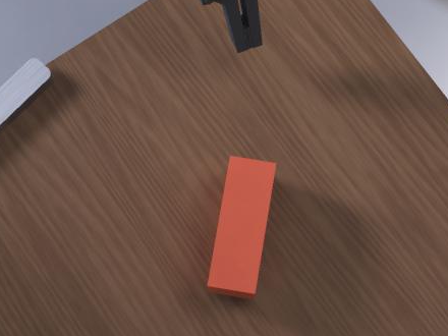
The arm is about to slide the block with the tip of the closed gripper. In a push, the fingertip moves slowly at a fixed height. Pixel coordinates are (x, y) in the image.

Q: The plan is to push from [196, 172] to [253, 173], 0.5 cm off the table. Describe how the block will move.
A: It slides, and turns clockwise by about 25° (seen from above).
